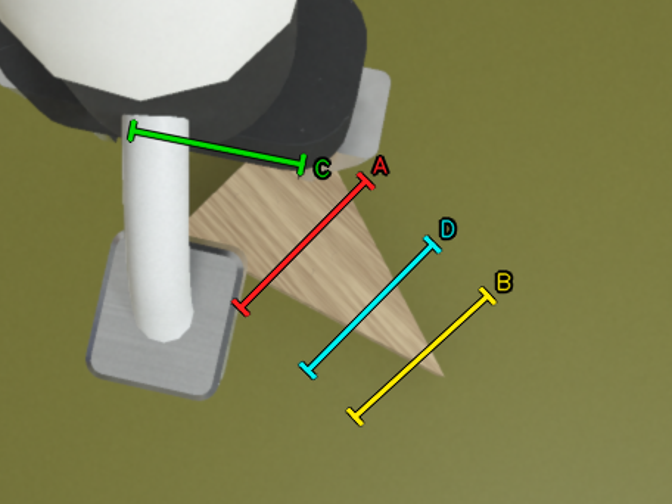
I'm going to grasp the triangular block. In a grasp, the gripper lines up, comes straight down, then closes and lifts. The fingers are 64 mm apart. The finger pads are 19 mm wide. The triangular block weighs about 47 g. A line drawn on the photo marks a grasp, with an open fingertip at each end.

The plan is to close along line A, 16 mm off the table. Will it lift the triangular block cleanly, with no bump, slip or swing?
Yes
